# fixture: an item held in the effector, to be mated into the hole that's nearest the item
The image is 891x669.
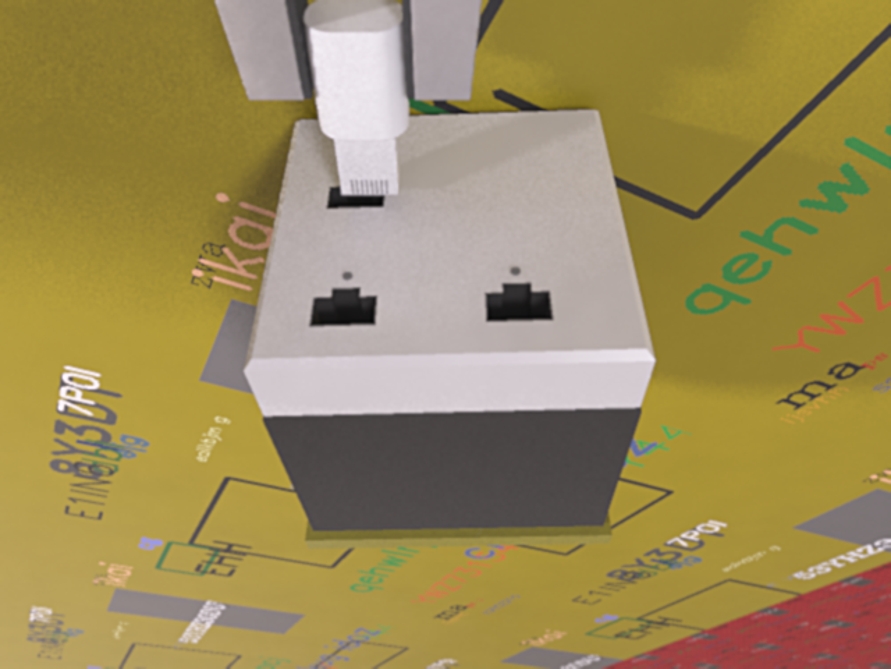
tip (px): [371, 184]
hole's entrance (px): [356, 196]
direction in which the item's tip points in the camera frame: [0.00, 0.62, 0.79]
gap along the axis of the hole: 2.8 mm
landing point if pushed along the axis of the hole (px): [372, 194]
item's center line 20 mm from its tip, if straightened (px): [358, 100]

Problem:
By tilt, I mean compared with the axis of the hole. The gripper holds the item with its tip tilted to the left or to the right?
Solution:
The tip is tilted to the left.
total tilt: 2 degrees
